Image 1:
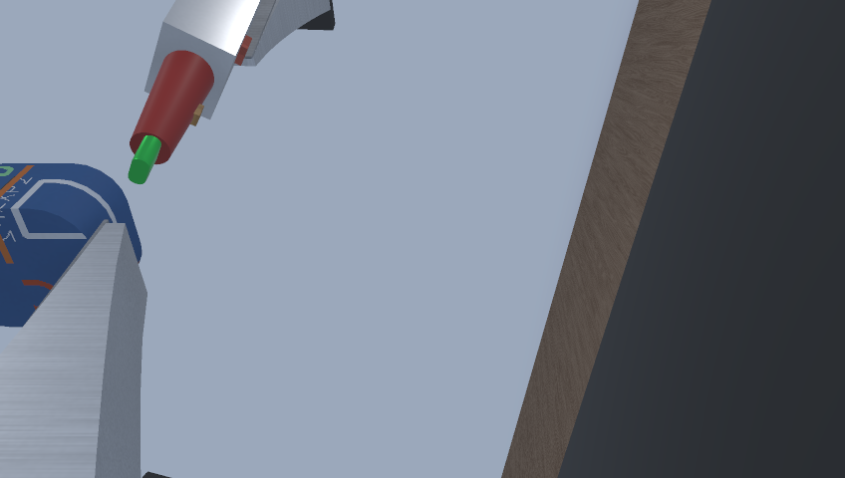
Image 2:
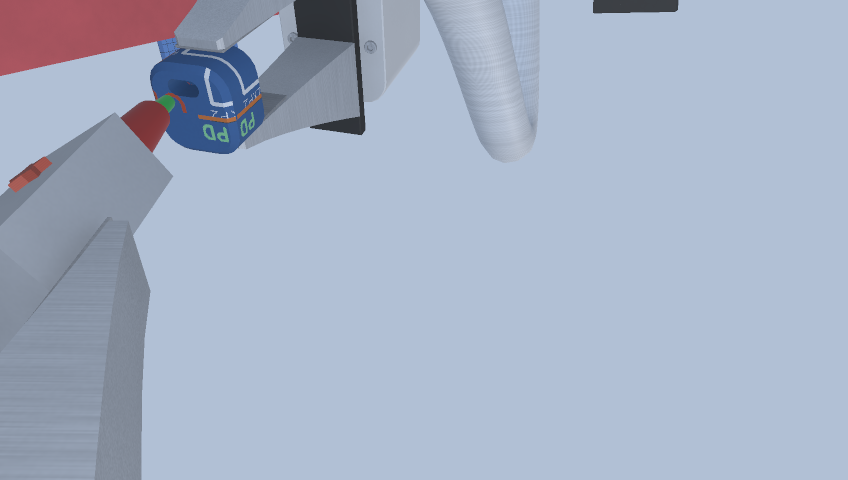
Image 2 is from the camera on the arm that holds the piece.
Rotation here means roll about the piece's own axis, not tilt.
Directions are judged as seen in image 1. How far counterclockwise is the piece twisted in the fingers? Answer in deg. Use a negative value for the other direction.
-30

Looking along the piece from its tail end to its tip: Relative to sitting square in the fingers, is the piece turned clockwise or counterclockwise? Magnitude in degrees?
Counterclockwise, 30°
